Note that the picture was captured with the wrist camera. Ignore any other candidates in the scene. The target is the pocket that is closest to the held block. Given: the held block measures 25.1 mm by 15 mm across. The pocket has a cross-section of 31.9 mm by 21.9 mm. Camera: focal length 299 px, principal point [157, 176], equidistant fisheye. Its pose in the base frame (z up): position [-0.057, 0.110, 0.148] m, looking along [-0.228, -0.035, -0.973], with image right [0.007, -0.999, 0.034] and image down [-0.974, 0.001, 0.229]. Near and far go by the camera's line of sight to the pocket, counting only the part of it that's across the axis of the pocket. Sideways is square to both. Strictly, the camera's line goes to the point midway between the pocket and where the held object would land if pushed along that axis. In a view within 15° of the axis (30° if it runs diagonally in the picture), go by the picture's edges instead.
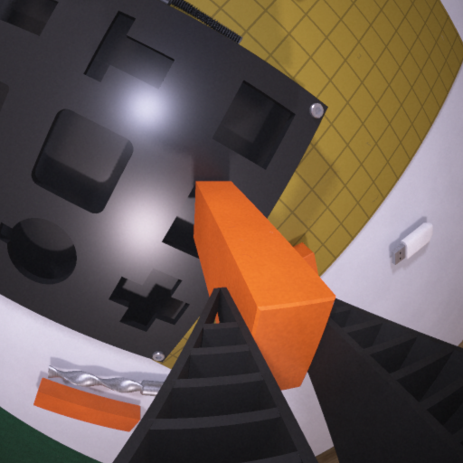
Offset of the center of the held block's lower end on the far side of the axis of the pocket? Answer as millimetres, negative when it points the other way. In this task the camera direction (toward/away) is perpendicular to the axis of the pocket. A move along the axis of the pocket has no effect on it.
-4.2

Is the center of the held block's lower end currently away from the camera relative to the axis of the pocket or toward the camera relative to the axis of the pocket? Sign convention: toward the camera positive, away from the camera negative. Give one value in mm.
4.2

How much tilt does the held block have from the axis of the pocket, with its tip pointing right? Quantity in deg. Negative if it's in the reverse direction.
2

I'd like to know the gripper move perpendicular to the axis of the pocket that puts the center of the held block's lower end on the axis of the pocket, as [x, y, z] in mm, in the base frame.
[-7.2, 4.2, 0.0]

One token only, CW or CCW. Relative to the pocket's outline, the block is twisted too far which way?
CCW

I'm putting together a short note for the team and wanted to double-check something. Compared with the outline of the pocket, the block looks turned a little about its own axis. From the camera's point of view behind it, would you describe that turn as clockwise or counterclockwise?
Counterclockwise

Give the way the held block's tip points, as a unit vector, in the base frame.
[0.00, -0.03, -1.00]

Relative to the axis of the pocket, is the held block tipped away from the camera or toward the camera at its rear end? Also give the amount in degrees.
1° toward

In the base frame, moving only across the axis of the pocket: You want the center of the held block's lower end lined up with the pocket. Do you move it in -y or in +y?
+y

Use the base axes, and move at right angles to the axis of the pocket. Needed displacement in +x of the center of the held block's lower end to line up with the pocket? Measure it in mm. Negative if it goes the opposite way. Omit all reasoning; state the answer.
-7.2
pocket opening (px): [200, 222]
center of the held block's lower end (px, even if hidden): [212, 209]
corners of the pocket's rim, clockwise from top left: [197, 180], [238, 202], [202, 260], [161, 241]
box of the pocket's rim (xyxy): [161, 180, 238, 260]
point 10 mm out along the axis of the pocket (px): [204, 231]
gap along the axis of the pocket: 3.1 mm
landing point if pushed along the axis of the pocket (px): [210, 207]
